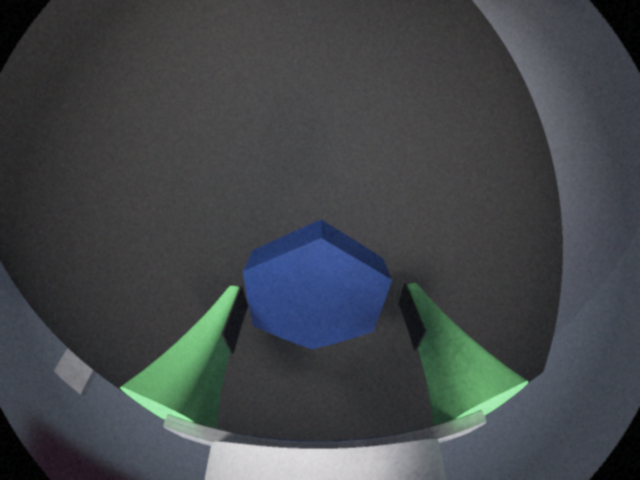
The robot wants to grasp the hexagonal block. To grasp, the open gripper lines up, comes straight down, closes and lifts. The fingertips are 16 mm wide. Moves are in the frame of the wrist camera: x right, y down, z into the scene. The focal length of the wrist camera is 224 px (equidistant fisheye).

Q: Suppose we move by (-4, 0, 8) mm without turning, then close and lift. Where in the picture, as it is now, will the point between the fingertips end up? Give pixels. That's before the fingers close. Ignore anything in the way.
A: (316, 293)

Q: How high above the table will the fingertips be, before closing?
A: 8 mm

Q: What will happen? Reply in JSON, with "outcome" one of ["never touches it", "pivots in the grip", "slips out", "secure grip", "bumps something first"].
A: {"outcome": "secure grip"}

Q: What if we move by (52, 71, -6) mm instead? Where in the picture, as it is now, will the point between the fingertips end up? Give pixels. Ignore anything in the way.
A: (405, 400)

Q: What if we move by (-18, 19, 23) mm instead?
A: (294, 315)
